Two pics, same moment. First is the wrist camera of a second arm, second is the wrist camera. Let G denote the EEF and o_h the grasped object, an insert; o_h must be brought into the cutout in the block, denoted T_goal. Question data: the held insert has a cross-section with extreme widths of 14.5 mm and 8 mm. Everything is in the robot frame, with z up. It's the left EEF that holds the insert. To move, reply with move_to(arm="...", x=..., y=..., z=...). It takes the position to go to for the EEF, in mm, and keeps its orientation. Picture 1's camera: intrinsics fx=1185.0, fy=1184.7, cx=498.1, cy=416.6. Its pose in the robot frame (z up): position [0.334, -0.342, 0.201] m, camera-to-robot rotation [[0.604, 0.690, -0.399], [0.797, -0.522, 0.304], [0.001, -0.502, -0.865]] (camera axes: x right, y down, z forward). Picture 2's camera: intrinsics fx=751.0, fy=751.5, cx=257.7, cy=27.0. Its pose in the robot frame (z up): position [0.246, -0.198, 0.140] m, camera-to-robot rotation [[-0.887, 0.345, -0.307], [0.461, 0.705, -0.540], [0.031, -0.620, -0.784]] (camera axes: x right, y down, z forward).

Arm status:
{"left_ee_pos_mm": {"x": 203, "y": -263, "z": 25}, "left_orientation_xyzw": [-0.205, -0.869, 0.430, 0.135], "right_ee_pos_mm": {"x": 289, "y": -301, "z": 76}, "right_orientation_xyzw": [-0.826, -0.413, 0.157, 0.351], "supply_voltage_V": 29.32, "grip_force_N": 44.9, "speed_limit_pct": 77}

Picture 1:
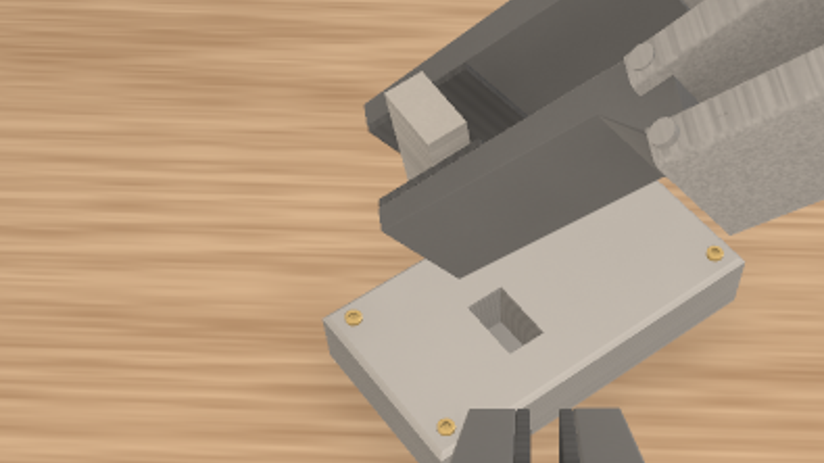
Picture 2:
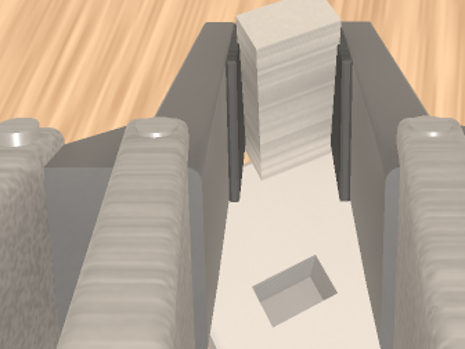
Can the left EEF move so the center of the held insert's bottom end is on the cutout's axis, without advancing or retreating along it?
move_to(arm="left", x=205, y=-251, z=25)
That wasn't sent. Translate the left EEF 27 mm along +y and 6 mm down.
move_to(arm="left", x=203, y=-236, z=19)
